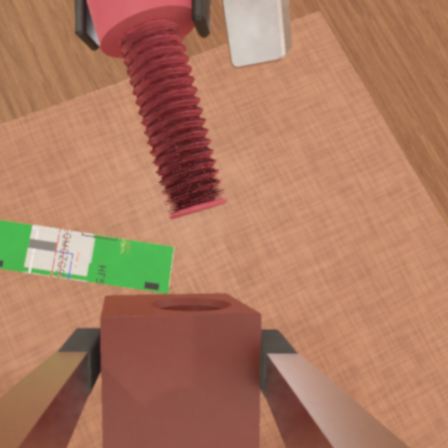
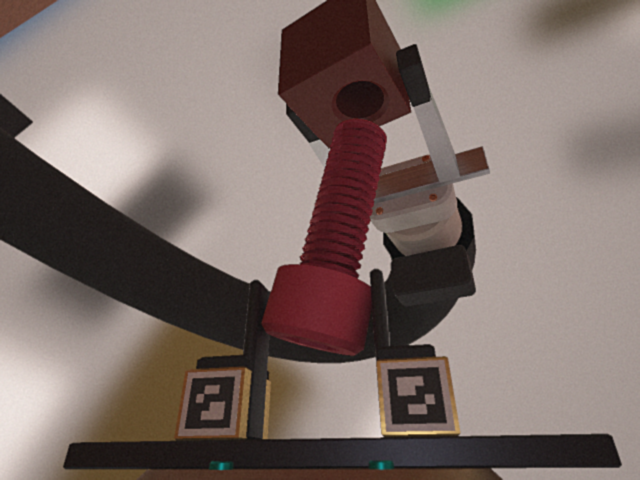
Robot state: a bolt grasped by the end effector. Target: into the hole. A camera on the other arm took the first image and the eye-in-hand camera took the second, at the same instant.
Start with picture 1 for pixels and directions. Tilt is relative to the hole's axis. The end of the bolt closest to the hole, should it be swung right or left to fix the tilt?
It should be swung left.

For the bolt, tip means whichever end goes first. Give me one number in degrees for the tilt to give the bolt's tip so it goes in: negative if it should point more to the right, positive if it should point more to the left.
+16°

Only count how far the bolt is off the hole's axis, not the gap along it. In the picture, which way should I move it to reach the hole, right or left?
left

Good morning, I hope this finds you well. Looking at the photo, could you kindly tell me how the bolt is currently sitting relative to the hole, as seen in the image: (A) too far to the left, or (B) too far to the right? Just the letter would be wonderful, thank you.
B

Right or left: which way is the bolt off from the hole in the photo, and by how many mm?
Right, 2 mm

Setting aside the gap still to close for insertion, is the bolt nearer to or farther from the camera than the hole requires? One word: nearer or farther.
farther
